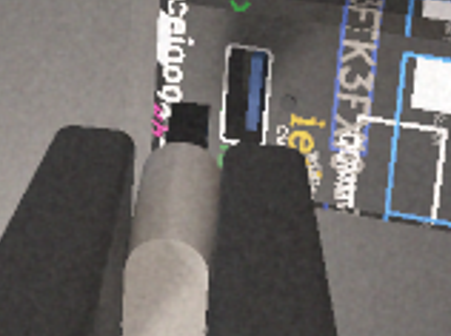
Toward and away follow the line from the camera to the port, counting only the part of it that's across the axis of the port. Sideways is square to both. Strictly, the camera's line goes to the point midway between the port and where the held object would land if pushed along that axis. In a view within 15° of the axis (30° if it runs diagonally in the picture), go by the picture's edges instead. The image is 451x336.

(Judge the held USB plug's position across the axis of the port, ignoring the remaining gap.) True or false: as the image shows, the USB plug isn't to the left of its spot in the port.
False
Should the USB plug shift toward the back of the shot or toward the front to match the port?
Toward the front
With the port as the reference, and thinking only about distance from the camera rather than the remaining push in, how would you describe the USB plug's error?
Further from the camera than the target
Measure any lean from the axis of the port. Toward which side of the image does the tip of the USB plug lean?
Left
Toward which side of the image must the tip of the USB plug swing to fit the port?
Right
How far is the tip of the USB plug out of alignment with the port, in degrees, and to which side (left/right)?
8.5 degrees, left
